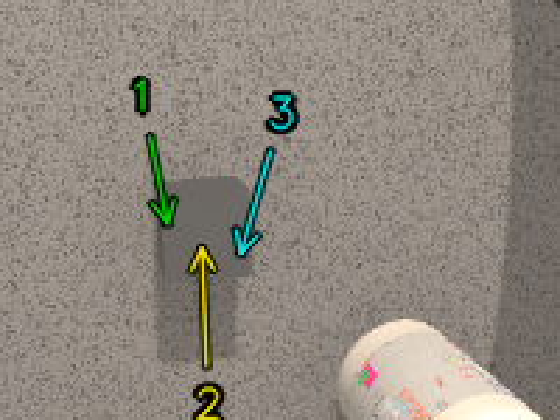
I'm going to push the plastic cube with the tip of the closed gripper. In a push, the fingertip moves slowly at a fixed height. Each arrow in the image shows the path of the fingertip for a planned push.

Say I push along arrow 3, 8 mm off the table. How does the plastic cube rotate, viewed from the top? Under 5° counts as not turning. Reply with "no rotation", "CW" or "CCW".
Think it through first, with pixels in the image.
The push goes from (270, 150) to (240, 253).
In the image, it goes mostly down.
The center of mass is at (202, 227). Projected to the push's height, it's at (199, 223).
The push's line passes right of the center of mass.
Pushing down, right of the center of mass, turns it clockwise.
Answer: CW
